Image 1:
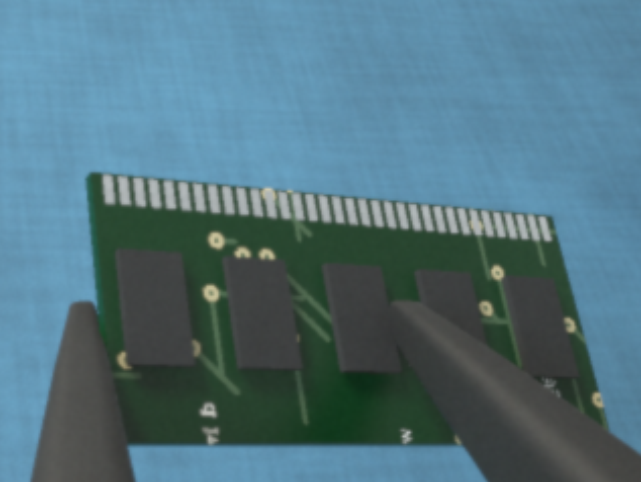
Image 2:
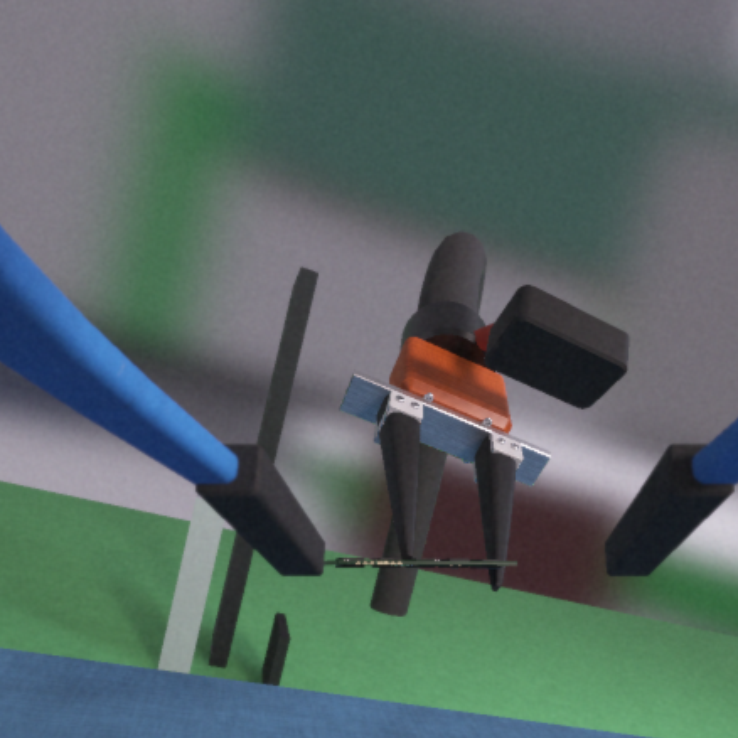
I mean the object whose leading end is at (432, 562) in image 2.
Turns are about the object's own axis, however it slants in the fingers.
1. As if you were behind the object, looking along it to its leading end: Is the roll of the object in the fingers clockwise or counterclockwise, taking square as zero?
clockwise

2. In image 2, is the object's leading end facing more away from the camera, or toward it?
toward

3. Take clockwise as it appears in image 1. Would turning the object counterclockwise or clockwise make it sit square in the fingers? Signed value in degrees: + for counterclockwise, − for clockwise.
+18

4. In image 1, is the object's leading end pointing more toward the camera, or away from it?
away

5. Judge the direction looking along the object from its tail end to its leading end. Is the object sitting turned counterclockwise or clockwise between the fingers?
clockwise
